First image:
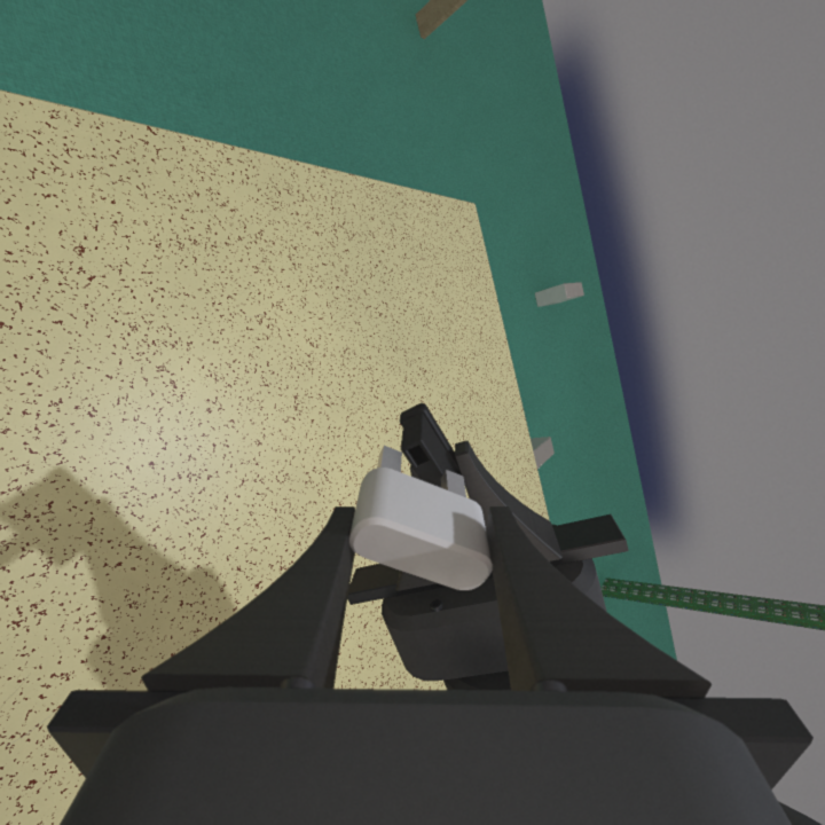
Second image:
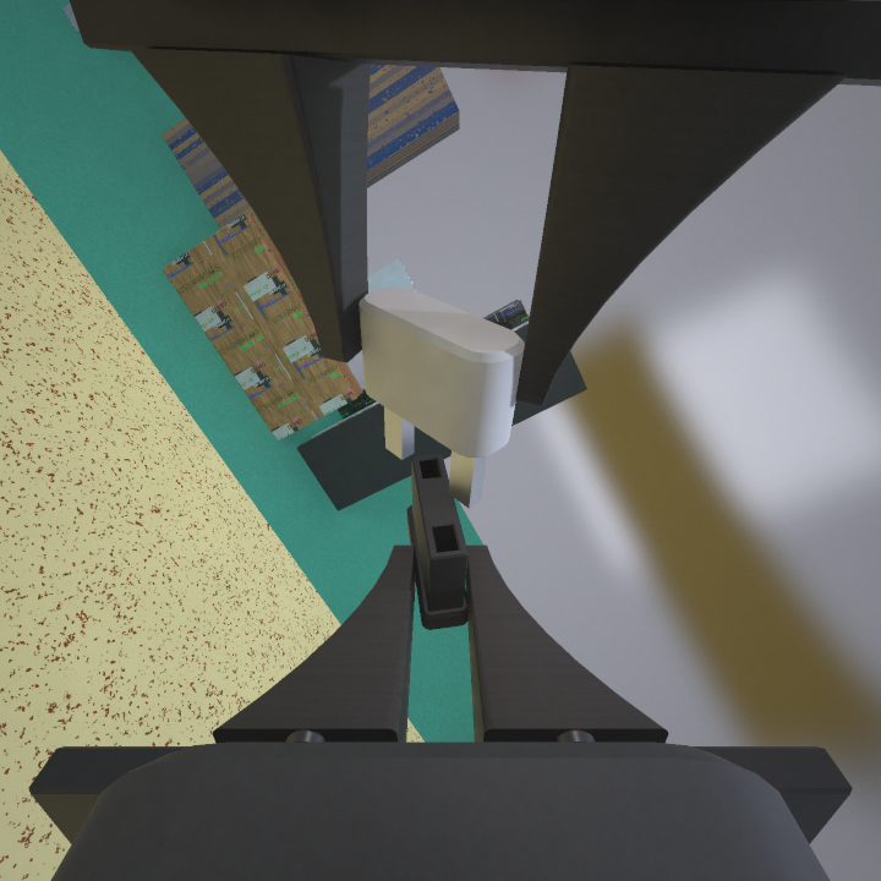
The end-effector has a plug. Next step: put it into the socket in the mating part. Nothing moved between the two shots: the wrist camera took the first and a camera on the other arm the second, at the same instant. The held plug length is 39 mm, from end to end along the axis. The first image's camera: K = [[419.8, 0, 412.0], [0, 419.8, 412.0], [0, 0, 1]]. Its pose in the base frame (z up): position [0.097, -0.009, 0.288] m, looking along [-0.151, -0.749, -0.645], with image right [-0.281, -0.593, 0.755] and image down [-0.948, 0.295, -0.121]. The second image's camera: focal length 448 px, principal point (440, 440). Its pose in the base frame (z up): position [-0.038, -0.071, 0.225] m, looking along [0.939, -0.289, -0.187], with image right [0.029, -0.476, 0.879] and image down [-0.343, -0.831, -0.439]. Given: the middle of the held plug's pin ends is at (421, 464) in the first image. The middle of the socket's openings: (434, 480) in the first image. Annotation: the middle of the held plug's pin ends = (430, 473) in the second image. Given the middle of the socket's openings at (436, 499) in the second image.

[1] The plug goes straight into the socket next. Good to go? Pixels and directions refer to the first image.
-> Not yet. Roll the plug 36 degrees clockwise, as seen from its tail end. Shift the plug 4.1 mm right and 6.8 mm away from the camera. Then slide it straight in.

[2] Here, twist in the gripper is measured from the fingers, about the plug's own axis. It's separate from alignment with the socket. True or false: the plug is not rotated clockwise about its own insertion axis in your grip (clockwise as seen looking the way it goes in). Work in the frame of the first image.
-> False

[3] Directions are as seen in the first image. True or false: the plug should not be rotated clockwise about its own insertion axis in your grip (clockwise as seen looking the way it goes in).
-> True
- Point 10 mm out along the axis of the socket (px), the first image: (434, 500)
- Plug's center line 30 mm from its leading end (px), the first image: (421, 531)
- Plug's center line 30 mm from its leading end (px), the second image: (434, 361)
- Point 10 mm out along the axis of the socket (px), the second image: (437, 465)
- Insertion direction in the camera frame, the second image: [-0.03, 0.79, 0.61]
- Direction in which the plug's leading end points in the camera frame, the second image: [-0.04, 0.79, 0.62]
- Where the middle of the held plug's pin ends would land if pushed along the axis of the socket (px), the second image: (430, 476)
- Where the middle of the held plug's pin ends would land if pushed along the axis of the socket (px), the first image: (421, 463)

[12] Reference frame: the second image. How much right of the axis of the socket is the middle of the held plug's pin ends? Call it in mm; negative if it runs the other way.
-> -1.7

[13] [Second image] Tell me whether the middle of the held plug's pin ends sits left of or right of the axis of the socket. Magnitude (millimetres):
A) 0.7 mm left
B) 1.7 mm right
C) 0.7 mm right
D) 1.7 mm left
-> D
